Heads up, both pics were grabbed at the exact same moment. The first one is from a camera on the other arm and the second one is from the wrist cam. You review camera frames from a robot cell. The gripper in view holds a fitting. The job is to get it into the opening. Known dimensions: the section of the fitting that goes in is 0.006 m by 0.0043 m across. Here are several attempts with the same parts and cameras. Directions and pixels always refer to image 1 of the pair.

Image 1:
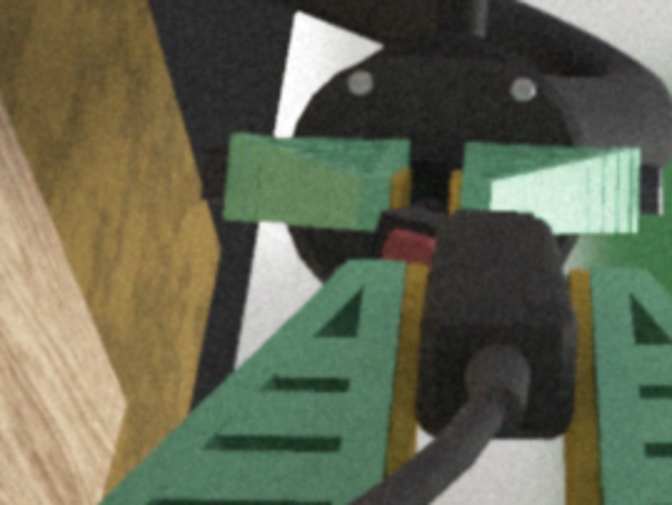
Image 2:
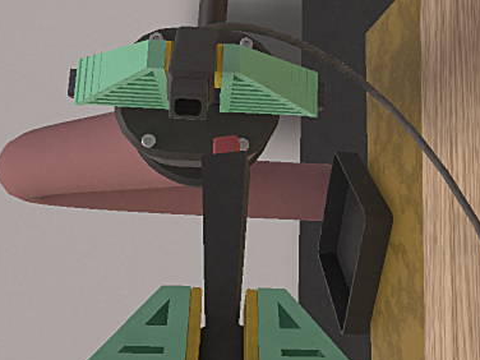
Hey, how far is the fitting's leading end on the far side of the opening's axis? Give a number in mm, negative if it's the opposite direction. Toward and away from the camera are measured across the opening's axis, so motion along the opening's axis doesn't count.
+4.9
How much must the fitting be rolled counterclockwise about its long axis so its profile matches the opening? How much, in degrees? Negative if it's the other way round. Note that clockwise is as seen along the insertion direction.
-13
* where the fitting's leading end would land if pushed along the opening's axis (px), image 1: x=401, y=278

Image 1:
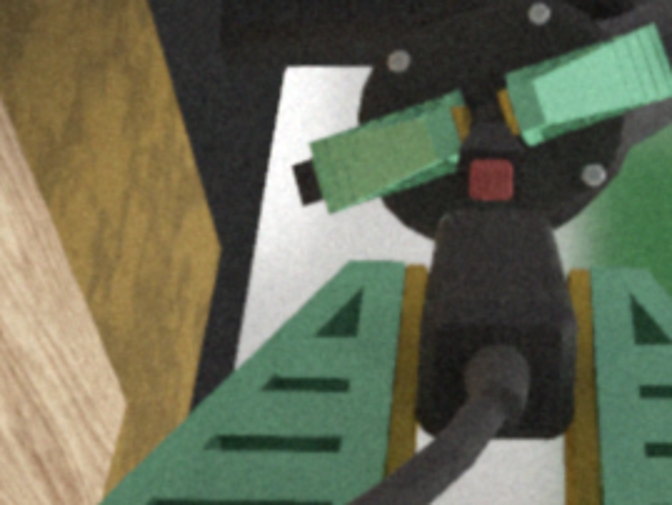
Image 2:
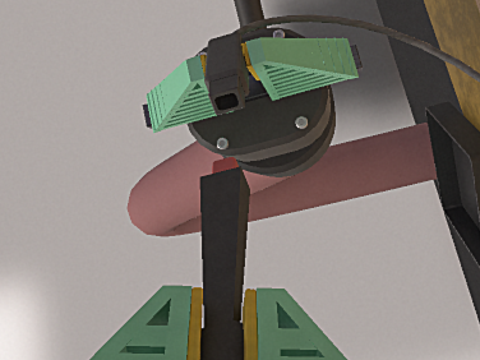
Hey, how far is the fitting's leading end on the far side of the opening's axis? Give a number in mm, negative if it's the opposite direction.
-0.1
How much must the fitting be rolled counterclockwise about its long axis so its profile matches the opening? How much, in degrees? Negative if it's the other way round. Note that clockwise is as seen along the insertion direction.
0
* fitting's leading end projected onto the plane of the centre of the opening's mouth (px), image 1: x=492, y=242

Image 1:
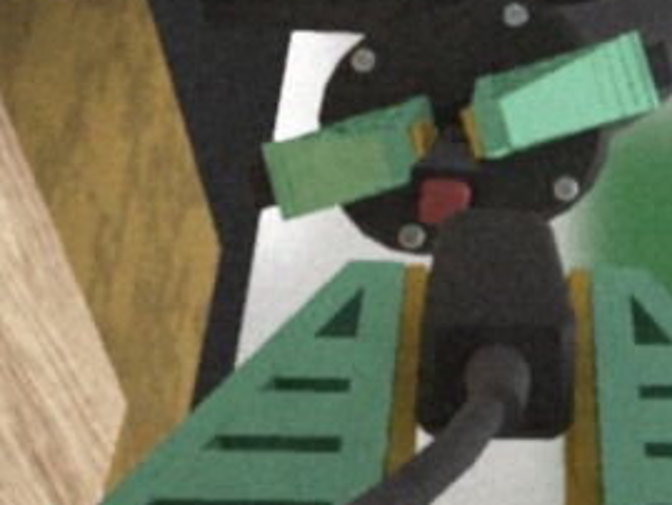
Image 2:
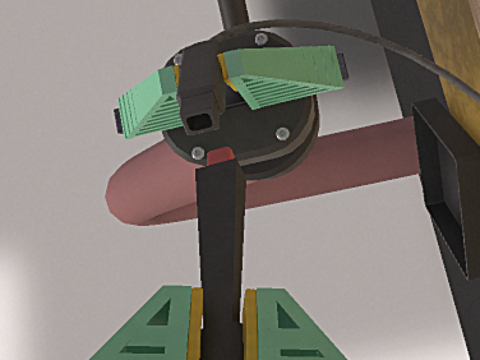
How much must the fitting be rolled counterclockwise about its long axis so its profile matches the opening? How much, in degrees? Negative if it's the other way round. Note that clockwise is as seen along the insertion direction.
-3
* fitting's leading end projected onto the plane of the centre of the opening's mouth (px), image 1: x=437, y=241
